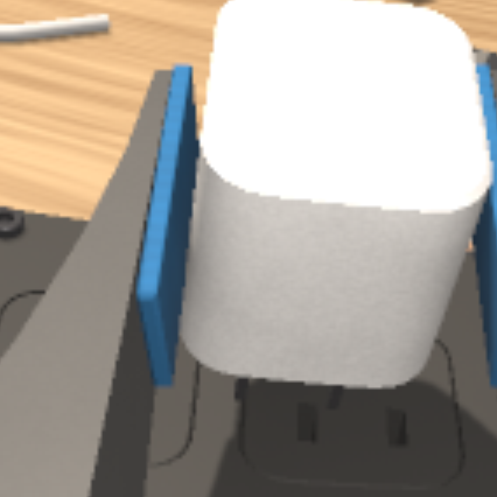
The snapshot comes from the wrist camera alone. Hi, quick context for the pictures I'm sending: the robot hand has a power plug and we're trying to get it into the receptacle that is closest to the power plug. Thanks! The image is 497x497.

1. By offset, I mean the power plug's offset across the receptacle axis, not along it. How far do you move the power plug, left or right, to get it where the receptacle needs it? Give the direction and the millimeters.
10.0 mm right
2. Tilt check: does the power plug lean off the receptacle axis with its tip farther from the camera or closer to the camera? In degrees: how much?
Farther, 8.8°
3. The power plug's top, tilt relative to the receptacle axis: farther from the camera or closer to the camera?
Closer
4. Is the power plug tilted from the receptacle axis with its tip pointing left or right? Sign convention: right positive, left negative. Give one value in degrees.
-3.1
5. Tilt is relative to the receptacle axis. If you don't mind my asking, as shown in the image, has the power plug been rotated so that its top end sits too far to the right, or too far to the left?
Its top end sits 3.1° too far to the right.
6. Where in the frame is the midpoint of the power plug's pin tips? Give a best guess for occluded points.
[287, 359]
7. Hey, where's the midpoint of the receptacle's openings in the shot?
[351, 399]
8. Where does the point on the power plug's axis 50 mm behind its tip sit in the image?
[344, 106]
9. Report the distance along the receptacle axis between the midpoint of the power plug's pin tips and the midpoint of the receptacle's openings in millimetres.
7.0 mm
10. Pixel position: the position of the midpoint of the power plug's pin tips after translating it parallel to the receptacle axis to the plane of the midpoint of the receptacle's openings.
[282, 391]
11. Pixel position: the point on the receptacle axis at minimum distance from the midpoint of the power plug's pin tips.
[357, 367]
